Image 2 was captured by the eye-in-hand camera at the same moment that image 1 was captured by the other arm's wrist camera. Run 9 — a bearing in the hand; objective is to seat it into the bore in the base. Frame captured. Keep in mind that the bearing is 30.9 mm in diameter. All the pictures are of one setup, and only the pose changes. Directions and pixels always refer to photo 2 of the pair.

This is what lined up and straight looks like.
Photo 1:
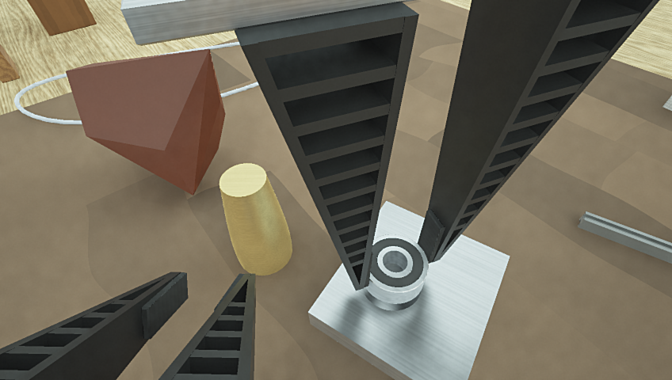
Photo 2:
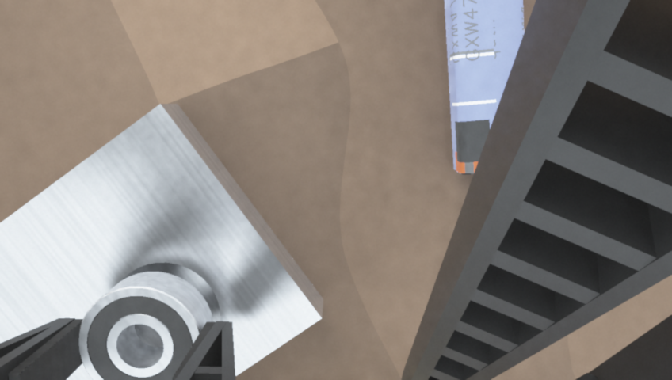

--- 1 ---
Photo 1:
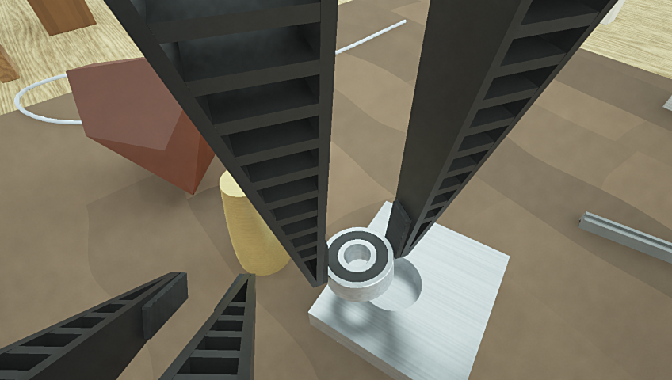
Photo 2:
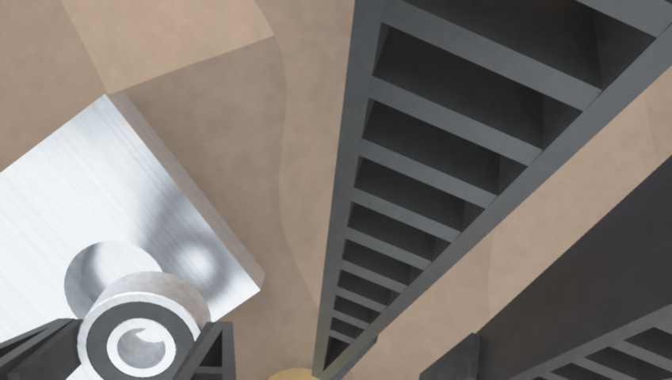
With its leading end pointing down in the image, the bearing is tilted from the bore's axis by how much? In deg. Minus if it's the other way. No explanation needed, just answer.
-6
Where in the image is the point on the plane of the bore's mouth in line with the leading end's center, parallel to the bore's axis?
(175, 291)
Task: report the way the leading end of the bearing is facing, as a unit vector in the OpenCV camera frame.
[-0.09, -0.29, 0.95]
